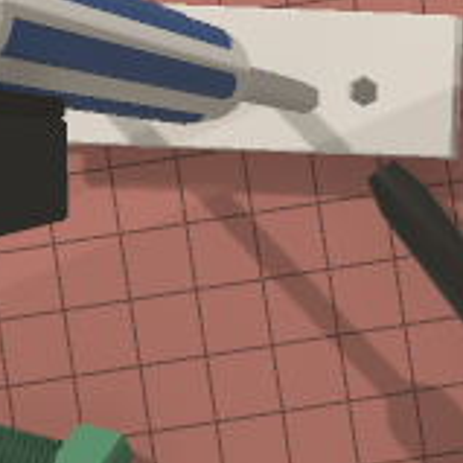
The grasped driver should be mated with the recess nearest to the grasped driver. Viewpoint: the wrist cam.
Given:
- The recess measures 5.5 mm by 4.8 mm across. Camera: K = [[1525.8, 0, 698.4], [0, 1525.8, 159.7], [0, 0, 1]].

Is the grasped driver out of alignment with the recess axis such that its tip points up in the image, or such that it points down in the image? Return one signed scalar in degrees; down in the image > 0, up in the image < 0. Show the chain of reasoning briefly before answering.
Tip at x=305, y=98
50 mm back along its center line: x=205, y=74
If it were straight, that would be at x=207, y=78
The difference has a component of 4.7 px up in the image
At about 7.75 px/mm, that's 4.7 / 7.75 = 0.6 mm
Its tail end leans asin(0.6 / 50) = 1° that way, so its tip points down in the image
Final answer: 1
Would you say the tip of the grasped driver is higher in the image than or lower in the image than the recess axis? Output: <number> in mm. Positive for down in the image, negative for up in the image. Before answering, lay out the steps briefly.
Tip at x=305, y=98, recess at x=363, y=92
Gap along the axis ≈ 42.7 mm
Pushed straight in, it lands at x=363, y=109
Its miss has a component of 16.9 px down in the image
Scale that way ≈ 5.27 px/mm
Offset = 16.9 / 5.27 = 3.2 mm
Final answer: 3.2
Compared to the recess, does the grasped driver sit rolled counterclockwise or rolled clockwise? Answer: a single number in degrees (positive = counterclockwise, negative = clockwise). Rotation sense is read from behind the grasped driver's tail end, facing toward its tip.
3
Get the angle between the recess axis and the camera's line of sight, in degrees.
13°
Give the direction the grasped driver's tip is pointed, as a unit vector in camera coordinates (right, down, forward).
[0.00, 0.02, 1.00]
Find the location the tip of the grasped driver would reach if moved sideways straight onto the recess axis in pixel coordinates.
x=306, y=78
